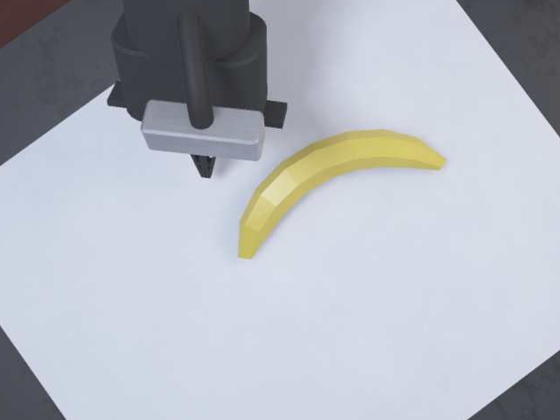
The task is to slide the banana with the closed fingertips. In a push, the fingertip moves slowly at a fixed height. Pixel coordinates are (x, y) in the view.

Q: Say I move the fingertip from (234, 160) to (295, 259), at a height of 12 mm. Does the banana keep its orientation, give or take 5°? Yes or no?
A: No
